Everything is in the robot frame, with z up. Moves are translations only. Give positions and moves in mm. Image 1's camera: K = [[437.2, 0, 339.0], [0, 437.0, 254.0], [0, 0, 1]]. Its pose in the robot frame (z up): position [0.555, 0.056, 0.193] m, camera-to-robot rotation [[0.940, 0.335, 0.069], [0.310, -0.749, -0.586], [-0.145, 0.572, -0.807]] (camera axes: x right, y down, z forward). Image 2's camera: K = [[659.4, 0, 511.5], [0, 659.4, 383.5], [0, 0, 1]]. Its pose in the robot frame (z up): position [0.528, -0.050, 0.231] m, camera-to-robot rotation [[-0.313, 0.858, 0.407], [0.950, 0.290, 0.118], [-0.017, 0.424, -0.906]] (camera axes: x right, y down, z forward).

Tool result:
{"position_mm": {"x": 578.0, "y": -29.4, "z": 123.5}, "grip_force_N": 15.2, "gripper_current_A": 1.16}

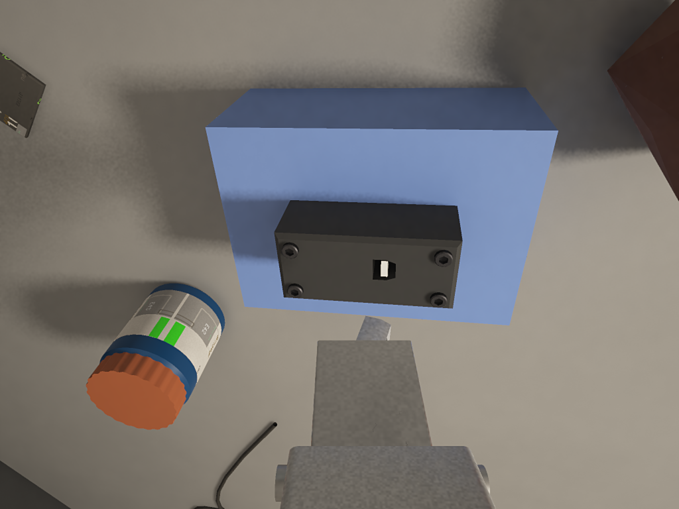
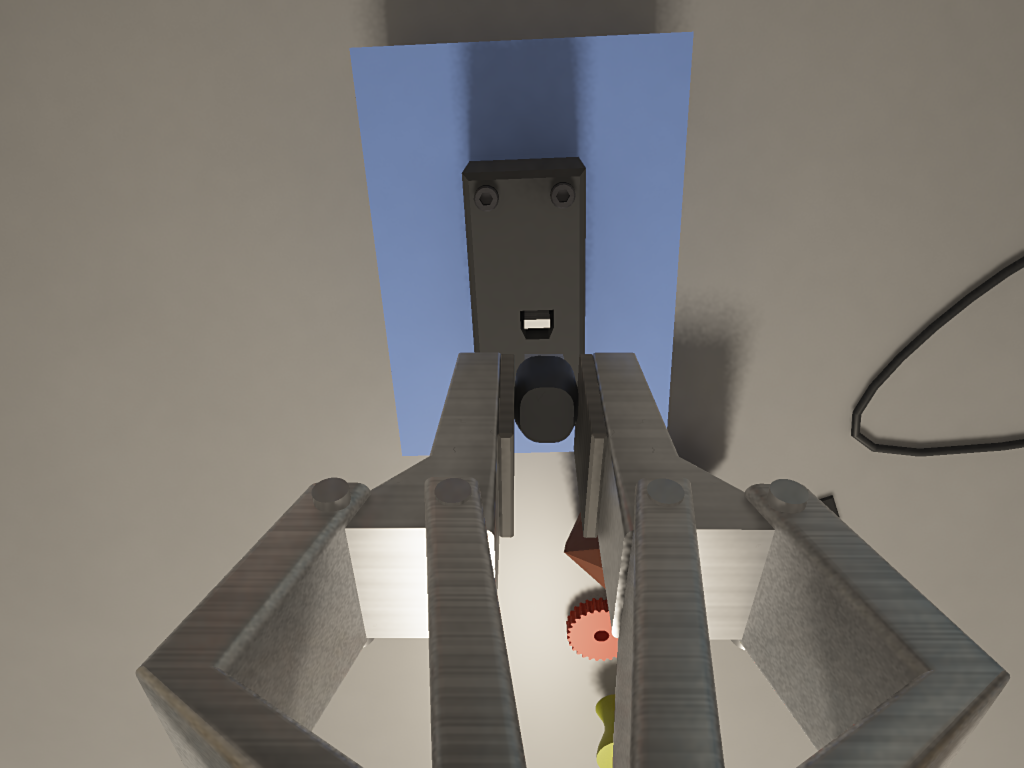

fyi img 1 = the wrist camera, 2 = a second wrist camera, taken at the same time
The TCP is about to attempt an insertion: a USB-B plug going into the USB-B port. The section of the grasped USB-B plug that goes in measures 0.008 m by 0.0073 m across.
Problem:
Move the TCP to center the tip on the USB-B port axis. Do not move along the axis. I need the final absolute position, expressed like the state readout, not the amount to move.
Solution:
{"x": 578.3, "y": -30.2, "z": 123.5}
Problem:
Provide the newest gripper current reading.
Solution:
1.16 A
